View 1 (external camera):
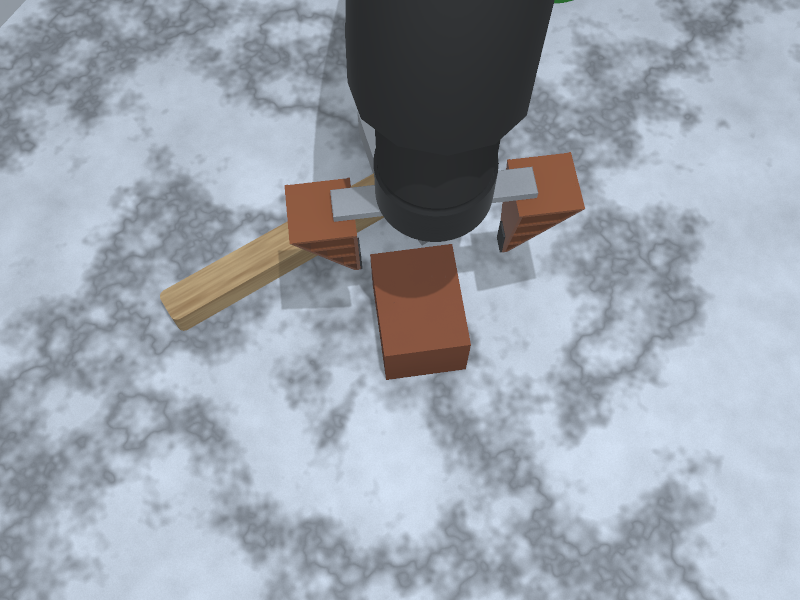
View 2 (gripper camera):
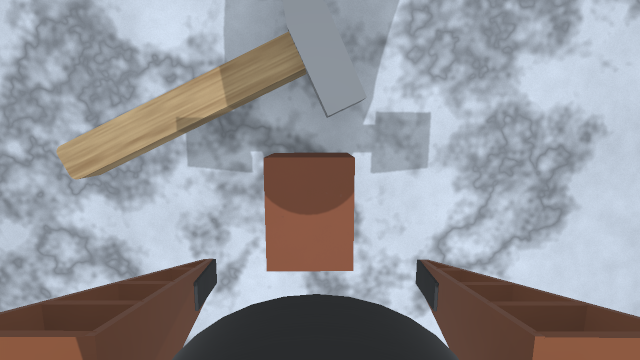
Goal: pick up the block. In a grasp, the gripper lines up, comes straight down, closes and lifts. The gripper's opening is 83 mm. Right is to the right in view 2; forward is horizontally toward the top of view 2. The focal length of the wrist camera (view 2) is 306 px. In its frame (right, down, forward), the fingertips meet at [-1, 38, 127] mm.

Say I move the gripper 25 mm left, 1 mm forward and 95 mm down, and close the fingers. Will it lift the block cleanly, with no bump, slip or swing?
No.

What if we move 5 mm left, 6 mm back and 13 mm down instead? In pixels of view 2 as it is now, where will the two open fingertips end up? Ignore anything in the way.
[215, 270] and [395, 271]

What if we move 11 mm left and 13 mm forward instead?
[186, 239] and [389, 240]

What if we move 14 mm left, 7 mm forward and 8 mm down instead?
[188, 247] and [378, 248]

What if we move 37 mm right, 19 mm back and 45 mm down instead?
[308, 267] and [453, 267]
